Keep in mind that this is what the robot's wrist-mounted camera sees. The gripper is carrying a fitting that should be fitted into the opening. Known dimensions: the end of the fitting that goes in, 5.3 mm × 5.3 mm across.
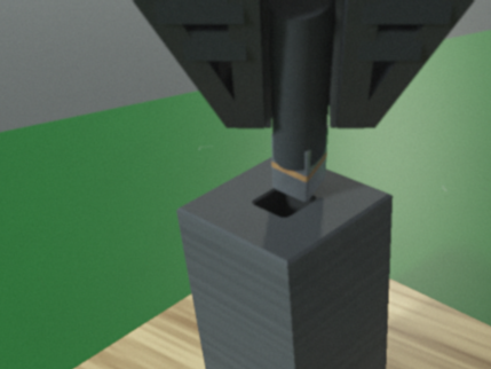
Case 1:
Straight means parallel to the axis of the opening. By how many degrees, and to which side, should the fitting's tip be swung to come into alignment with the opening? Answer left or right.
3 degrees, right
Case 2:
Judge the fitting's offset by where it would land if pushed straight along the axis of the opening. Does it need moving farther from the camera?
No.
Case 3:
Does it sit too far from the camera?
Yes.
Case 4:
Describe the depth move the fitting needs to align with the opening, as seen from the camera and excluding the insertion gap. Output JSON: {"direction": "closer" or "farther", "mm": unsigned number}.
{"direction": "closer", "mm": 2}
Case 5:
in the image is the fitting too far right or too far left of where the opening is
too far right
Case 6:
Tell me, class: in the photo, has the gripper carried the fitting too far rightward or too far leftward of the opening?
It has carried it too far rightward.
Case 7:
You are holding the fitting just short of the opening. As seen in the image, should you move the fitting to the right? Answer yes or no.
No
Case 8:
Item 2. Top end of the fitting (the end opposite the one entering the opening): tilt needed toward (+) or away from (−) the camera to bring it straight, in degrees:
-19°
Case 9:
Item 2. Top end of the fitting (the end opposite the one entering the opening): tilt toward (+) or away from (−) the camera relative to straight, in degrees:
19°
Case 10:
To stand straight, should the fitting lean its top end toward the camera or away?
away
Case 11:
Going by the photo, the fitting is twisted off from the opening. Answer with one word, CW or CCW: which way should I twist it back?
CW
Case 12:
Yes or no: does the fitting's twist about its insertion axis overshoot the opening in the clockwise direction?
No
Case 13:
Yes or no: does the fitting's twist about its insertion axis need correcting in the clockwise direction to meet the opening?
Yes
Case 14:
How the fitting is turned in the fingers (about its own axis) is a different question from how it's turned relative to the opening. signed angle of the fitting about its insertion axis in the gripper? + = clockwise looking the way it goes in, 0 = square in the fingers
+31°
